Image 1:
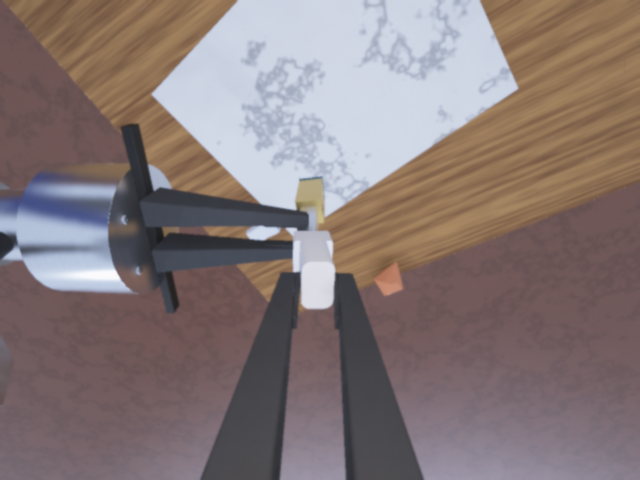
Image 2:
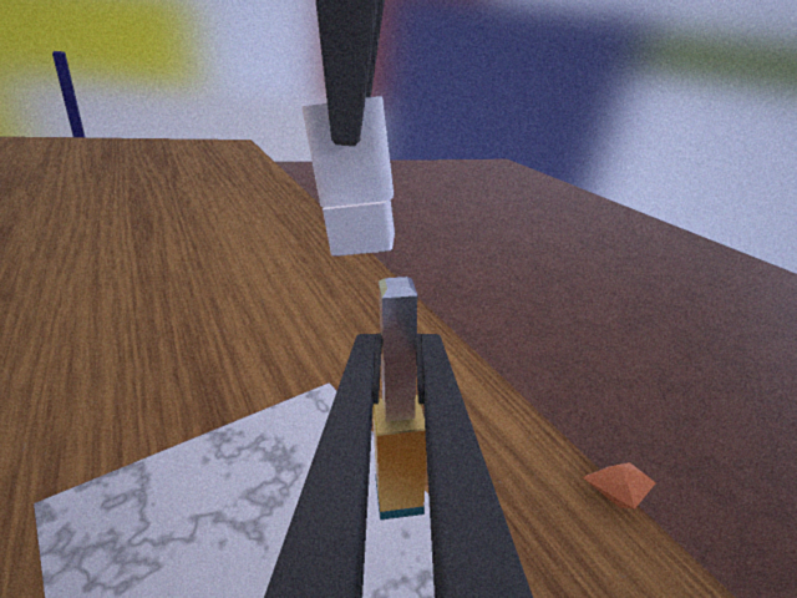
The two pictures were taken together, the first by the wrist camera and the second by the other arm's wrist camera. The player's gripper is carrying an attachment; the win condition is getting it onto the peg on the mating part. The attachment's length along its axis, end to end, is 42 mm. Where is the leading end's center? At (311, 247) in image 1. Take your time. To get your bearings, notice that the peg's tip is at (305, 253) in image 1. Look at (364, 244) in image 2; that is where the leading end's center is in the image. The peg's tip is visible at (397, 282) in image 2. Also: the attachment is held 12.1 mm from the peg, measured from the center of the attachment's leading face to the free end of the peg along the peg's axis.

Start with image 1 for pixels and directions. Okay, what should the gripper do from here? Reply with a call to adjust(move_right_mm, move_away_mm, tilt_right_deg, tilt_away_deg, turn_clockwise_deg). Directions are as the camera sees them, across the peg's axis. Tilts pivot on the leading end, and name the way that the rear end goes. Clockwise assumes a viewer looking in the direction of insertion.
adjust(-2.6, 10.7, -5, 7, -9)
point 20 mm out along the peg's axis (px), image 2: (397, 224)
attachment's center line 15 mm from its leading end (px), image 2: (357, 197)
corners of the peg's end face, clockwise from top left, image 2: (385, 278), (407, 276), (410, 287), (387, 289)
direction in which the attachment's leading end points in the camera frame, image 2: [0.11, 0.90, 0.41]
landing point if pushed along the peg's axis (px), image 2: (366, 277)
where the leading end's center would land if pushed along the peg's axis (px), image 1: (311, 236)

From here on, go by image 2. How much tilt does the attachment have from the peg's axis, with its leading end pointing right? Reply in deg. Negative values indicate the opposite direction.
+5.9

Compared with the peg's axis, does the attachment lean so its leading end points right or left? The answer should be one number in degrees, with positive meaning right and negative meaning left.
+5.9
